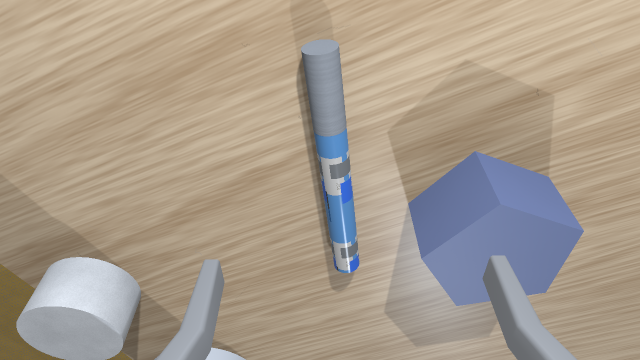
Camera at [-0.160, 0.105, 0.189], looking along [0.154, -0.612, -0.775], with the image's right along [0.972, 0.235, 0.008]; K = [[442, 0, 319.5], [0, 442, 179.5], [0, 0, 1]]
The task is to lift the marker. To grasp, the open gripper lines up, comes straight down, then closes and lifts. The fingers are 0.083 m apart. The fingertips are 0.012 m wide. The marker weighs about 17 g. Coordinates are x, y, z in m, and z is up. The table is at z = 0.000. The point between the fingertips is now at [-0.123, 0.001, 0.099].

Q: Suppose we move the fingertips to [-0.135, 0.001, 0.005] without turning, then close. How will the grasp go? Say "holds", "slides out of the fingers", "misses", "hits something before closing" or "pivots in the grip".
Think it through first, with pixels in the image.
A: Open fingertips: [229, 111] and [404, 109]
Their height above the table: 0.005 m
Way in: clear.
The fingers overlap it by 0.011 m from their tips.
Width at the pads: 0.017 m
Once gripped, the pads press on it about 5° from head-on.
Weight: about 17 g
Center of mass: [335, 174], 0.037 m horizontally from the middle of where it's gripped
The pads can hold that.
Answer: holds

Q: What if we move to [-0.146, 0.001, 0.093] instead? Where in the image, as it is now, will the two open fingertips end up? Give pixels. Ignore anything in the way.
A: [150, 247] and [412, 244]

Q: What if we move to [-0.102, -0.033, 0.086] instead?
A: [272, 308] and [485, 305]

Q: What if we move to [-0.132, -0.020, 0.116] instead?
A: [177, 354] and [445, 350]

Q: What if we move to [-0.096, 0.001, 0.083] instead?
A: [307, 247] and [543, 244]

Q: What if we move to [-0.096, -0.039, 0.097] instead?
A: [282, 344] and [499, 341]

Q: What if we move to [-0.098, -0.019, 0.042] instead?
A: [294, 207] and [478, 204]

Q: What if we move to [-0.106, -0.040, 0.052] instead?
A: [268, 251] and [448, 249]

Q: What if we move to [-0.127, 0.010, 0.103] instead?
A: [209, 262] and [492, 258]
